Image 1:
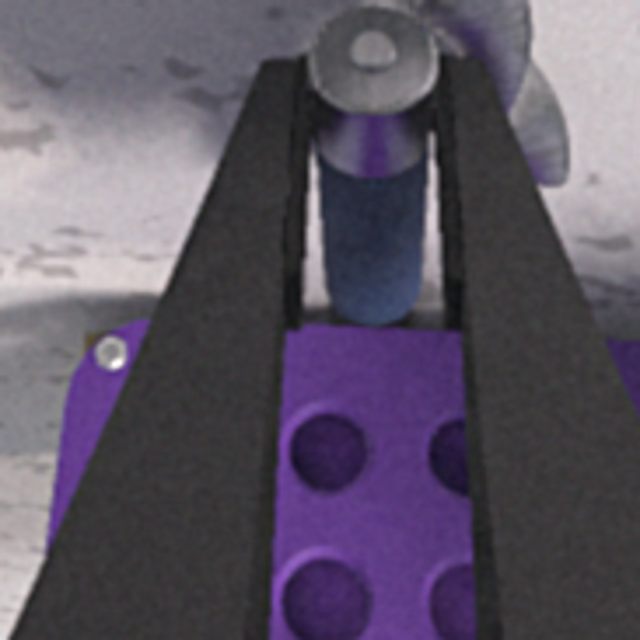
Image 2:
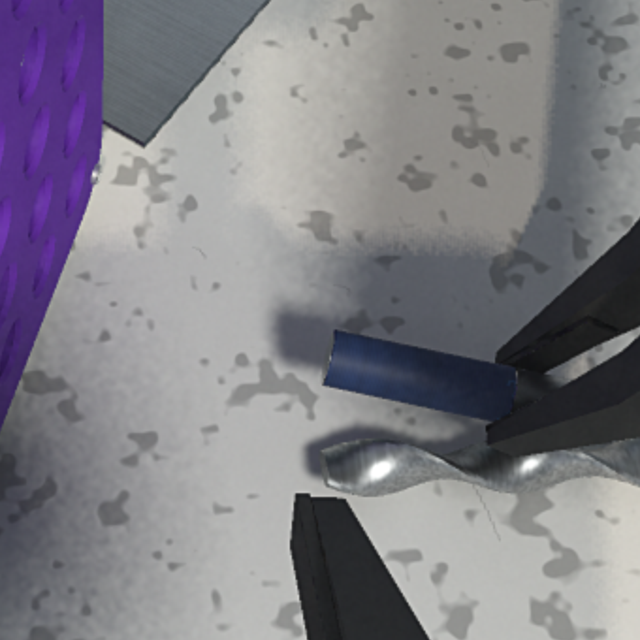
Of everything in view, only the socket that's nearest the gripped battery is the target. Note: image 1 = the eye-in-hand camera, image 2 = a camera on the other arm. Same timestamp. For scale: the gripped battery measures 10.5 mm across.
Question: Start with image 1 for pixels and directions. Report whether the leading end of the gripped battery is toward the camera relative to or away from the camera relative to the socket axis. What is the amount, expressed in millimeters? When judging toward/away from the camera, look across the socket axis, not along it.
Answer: away, 3 mm
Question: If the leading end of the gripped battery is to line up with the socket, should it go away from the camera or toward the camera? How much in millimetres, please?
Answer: toward, 3 mm
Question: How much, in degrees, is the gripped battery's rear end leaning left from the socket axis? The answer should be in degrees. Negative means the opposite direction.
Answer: 6
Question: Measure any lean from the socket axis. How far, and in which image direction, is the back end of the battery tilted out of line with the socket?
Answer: 6° to the left
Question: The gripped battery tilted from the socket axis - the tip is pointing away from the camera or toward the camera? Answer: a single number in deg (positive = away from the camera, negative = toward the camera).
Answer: -1
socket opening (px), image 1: (328, 447)
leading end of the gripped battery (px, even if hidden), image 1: (373, 278)
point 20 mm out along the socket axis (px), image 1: (339, 404)
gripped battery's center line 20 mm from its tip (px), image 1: (373, 191)
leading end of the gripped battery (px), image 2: (327, 357)
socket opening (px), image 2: (44, 266)
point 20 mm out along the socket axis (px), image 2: (147, 294)
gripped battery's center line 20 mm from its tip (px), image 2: (436, 380)
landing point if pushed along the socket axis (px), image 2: (43, 278)
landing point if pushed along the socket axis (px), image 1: (335, 423)
